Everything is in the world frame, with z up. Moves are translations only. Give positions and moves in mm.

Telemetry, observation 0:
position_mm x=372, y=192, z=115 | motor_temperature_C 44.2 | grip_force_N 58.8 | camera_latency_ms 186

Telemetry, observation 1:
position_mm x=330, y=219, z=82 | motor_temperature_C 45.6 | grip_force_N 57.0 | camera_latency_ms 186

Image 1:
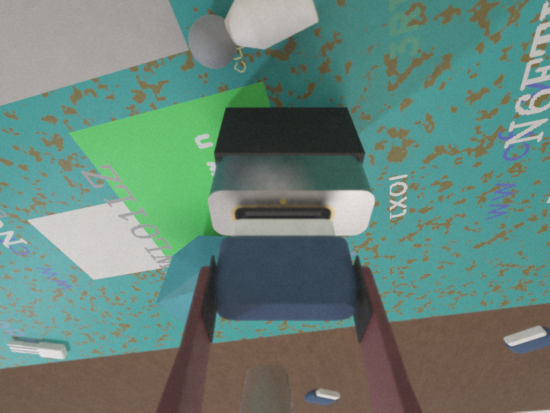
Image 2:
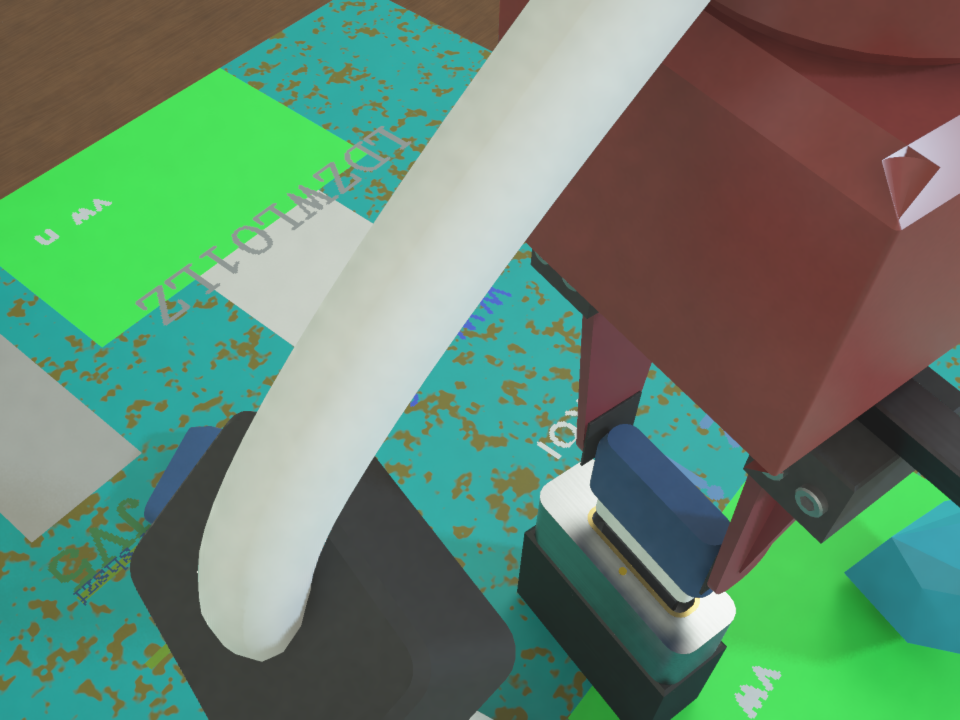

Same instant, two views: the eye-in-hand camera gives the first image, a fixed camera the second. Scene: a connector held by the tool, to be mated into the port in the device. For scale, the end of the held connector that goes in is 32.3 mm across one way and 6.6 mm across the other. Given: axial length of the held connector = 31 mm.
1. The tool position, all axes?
x=330, y=219, z=82

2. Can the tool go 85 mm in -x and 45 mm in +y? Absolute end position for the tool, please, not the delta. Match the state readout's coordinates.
x=245, y=264, z=82

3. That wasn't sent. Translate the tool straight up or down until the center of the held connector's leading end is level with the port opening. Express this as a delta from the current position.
x=0, y=0, z=-5
